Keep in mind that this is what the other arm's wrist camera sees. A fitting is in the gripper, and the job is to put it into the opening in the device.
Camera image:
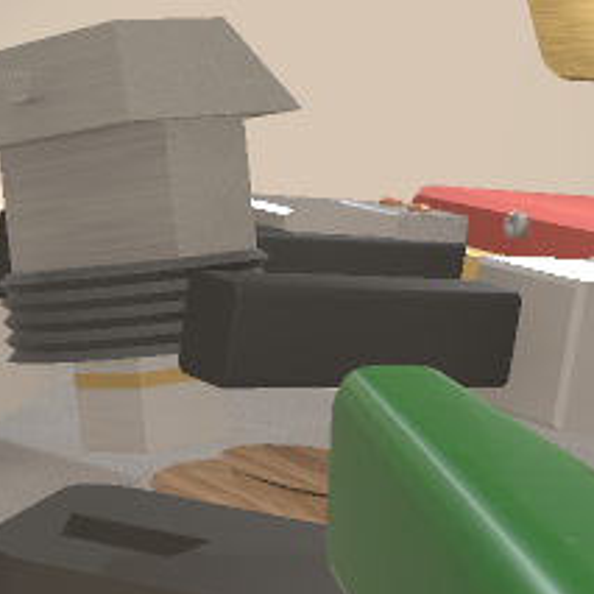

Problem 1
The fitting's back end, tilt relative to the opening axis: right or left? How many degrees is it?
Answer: 14° left
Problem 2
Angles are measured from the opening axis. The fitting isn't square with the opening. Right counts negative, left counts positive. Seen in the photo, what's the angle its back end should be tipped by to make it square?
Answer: -14°
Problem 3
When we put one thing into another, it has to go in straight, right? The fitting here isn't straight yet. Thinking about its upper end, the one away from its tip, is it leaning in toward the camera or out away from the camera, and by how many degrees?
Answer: Out away from the camera, 4 degrees.
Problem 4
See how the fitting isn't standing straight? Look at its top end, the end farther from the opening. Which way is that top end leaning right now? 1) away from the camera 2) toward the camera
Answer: 1
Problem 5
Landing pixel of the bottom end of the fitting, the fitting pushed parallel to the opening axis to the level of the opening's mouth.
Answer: [137, 529]
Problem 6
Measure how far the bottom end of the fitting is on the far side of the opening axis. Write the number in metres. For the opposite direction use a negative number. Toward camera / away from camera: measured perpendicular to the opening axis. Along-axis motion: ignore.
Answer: 0.0051
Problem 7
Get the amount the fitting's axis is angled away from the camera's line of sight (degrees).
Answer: 83
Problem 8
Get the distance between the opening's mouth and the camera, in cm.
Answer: 27.6 cm
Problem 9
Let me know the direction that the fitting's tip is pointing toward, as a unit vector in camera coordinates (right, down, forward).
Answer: [0.11, 0.99, 0.11]
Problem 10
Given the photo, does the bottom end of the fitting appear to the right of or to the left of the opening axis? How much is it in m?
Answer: 0.0012 m right
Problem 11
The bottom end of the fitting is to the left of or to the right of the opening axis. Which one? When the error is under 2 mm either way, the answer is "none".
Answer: none
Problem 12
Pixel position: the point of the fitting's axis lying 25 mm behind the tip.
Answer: [131, 281]
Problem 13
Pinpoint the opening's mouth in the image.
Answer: [128, 536]
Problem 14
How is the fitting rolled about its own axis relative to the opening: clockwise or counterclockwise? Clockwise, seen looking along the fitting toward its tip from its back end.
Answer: clockwise
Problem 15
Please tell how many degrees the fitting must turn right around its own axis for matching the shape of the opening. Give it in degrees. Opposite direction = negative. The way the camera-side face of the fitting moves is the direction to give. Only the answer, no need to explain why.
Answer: 35
